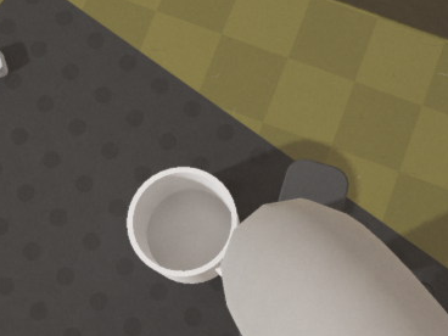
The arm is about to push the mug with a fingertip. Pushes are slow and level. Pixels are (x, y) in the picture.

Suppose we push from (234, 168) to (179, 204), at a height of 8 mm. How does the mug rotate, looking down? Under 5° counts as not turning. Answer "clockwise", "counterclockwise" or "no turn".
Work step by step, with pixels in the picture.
In the picture, it goes mostly left.
The center of mass is at (193, 235). Projected to the push's height, it's at (196, 238).
The push's line passes above the center of mass.
Pushing left, above the center of mass, turns it counterclockwise.
Answer: counterclockwise
